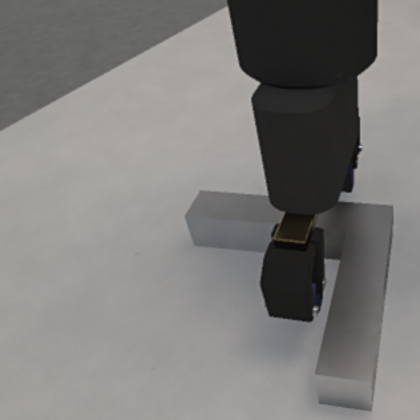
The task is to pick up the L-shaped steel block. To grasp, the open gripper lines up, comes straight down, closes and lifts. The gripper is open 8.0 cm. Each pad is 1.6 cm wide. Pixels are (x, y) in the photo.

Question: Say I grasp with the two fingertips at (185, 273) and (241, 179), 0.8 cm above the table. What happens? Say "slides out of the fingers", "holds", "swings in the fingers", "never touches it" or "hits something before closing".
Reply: swings in the fingers
